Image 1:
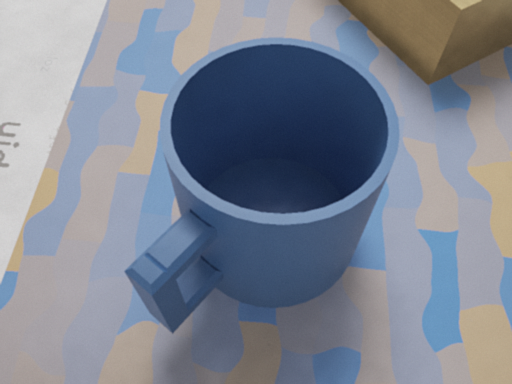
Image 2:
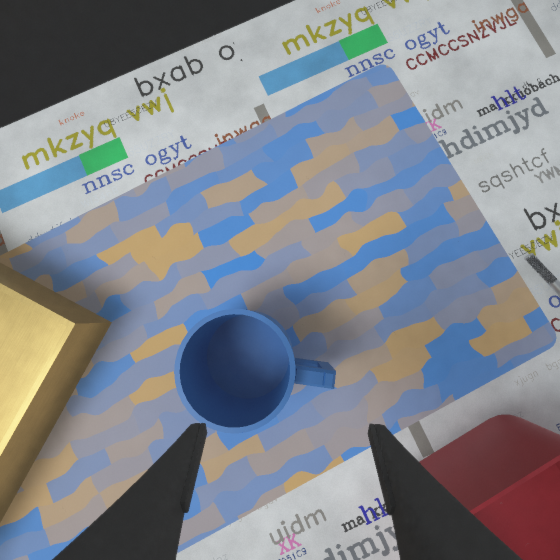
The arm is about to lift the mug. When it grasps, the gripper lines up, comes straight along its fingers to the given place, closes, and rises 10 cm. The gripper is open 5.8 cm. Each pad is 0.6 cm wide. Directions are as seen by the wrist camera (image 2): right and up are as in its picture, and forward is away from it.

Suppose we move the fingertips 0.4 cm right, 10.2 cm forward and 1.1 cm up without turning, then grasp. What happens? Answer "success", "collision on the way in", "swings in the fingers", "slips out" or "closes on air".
success

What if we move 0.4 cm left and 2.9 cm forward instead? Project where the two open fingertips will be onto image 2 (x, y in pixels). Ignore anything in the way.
[212, 398] and [342, 398]

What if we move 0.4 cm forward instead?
[209, 422] and [365, 423]

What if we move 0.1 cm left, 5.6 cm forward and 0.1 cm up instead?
[228, 378] and [337, 378]

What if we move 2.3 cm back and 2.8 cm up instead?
[189, 367] and [389, 368]

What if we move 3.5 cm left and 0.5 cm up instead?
[110, 412] and [270, 413]

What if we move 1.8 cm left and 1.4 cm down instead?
[156, 465] and [317, 466]

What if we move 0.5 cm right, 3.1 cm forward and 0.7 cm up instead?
[232, 380] and [360, 380]
